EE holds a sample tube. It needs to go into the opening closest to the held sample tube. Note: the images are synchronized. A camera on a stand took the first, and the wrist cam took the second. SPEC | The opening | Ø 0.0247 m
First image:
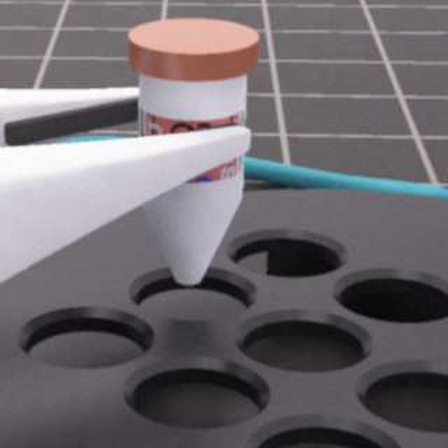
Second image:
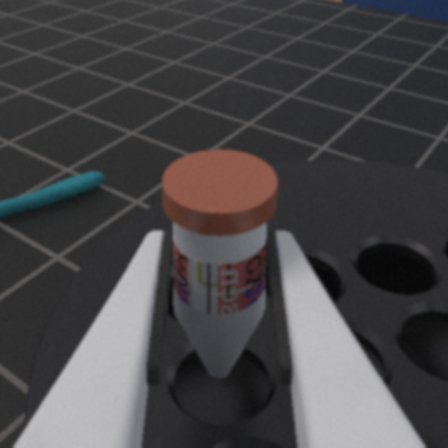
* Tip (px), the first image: (188, 279)
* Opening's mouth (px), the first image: (192, 291)
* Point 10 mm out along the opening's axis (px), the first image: (193, 249)
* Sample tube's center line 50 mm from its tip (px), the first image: (193, 55)
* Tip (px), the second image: (218, 369)
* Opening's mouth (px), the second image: (221, 375)
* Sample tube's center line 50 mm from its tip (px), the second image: (219, 194)
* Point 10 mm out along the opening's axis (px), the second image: (221, 343)
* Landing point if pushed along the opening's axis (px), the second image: (218, 378)
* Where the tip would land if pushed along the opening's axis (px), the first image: (187, 291)

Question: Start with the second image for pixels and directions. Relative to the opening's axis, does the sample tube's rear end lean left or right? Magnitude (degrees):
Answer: 0°

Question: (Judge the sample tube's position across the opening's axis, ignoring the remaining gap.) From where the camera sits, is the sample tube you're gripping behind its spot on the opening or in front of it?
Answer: In front

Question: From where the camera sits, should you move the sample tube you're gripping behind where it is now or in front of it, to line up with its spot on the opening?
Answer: Behind
